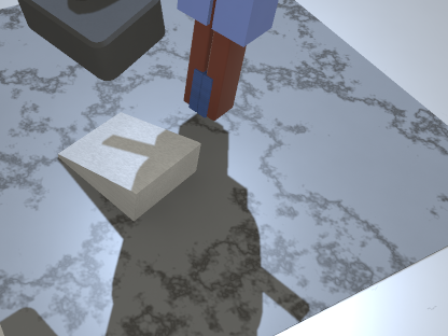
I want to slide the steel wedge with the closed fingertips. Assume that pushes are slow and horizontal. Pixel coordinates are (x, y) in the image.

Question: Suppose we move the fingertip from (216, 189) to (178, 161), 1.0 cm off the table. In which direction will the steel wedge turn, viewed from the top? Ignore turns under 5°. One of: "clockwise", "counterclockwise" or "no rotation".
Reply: counterclockwise
